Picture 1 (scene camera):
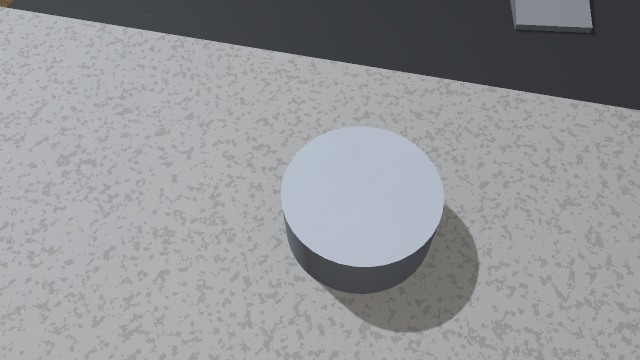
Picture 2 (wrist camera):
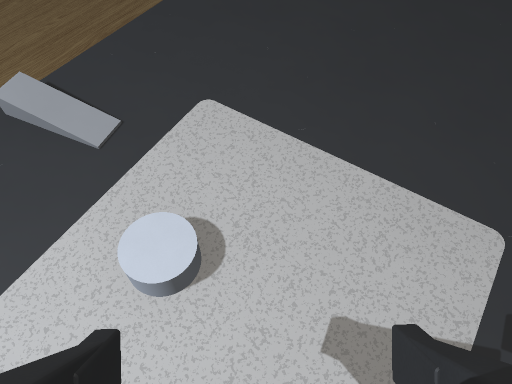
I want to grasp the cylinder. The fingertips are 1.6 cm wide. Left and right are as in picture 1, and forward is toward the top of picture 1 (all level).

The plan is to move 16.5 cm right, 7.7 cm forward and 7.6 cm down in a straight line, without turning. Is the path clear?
Yes
